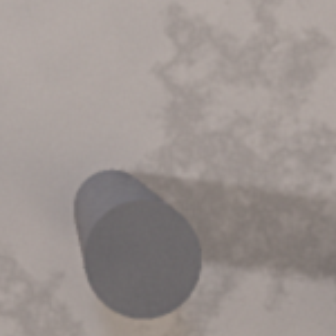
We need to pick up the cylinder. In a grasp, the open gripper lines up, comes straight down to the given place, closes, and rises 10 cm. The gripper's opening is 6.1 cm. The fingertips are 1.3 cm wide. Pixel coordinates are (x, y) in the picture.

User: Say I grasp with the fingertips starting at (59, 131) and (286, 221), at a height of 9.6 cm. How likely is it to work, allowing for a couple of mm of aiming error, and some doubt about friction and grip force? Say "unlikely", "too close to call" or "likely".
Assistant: unlikely
